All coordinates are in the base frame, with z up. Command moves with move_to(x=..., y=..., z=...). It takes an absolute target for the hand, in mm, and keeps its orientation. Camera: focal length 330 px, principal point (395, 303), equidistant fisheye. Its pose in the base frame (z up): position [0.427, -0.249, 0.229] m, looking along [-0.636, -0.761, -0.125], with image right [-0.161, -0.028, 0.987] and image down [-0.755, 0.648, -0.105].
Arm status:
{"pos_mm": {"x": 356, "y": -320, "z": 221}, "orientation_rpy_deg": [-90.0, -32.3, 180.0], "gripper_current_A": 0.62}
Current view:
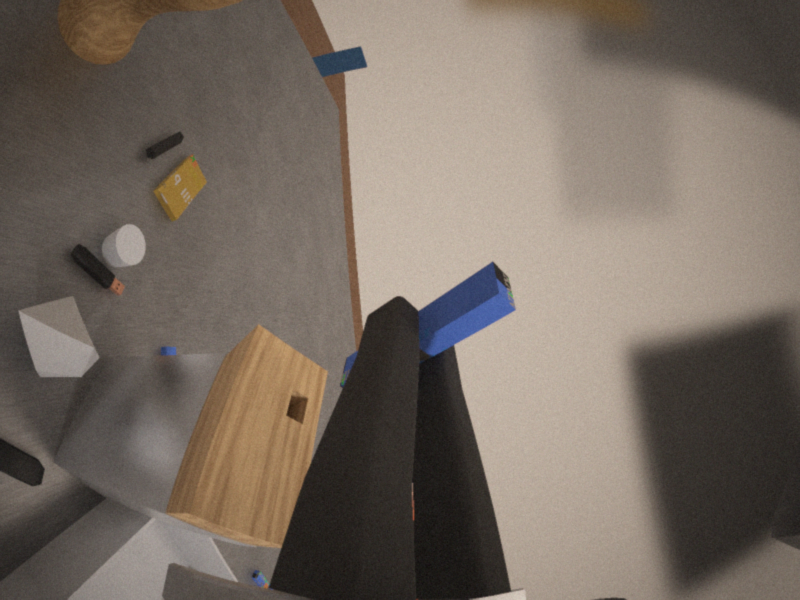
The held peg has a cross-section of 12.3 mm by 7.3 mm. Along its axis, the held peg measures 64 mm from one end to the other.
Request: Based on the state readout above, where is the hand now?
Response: {"x": 356, "y": -320, "z": 221}

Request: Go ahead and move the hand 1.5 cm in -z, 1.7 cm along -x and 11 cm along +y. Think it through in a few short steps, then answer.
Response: Now at {"x": 356, "y": -320, "z": 221}
Move by {"x": -17, "y": 110, "z": -15}
x: 356 - 17 = 339
y: -320 + 110 = -210
z: 221 - 15 = 206
Final answer: move_to(x=339, y=-210, z=206)
